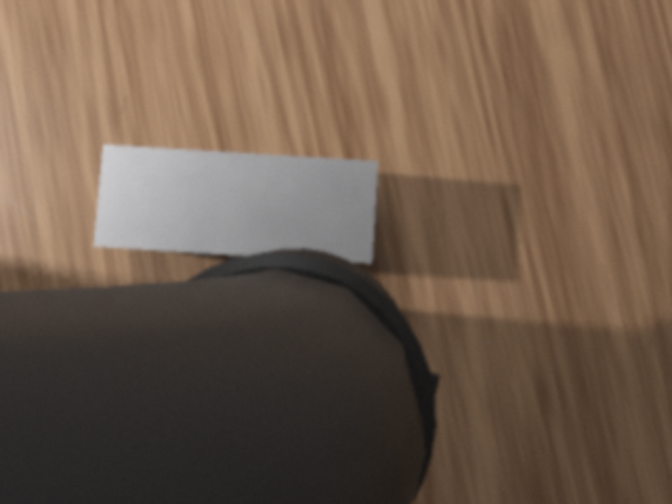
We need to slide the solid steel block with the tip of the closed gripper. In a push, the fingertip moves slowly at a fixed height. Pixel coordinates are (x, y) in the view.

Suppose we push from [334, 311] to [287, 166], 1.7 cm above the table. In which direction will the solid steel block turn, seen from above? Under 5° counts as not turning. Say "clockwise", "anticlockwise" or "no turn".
anticlockwise
